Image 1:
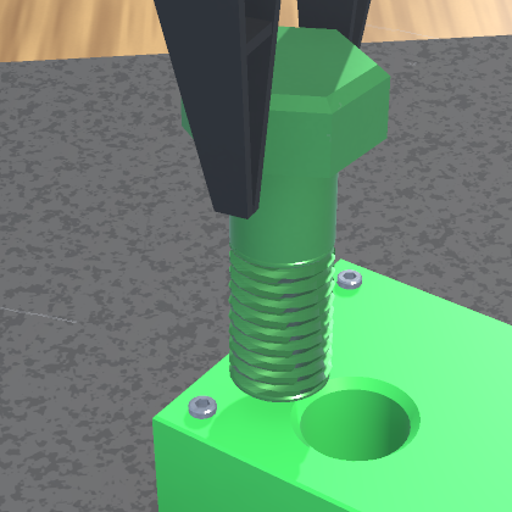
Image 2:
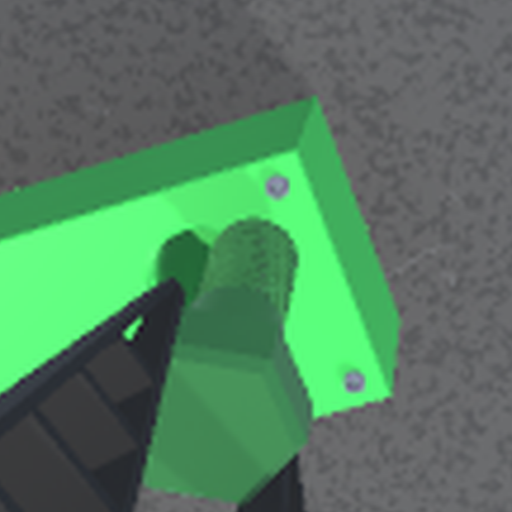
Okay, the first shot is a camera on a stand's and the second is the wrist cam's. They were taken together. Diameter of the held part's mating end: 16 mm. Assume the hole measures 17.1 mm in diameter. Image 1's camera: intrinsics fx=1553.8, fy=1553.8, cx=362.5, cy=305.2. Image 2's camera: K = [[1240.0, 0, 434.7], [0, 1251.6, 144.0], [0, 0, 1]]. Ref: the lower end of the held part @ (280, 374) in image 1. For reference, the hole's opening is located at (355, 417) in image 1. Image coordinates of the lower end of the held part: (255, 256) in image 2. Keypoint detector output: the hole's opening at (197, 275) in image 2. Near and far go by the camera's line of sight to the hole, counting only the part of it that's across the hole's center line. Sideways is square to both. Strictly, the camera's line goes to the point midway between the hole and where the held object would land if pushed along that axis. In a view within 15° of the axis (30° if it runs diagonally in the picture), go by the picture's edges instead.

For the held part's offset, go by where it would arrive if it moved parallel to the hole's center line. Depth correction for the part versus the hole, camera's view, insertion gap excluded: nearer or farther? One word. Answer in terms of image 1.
nearer
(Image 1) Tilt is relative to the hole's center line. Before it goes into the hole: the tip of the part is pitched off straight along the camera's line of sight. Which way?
Toward the lens
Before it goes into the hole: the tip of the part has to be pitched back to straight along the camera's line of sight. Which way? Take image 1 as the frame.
Away from the lens
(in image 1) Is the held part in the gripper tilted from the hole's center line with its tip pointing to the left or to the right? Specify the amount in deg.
0.9 deg left
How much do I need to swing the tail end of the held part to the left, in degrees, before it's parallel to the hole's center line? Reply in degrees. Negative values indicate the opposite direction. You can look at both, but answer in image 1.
0.9
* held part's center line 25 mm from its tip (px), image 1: (282, 235)
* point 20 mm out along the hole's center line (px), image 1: (358, 312)
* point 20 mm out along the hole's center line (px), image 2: (173, 327)
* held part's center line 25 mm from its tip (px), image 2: (235, 328)
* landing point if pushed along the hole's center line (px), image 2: (259, 247)
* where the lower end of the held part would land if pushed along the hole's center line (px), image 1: (280, 393)
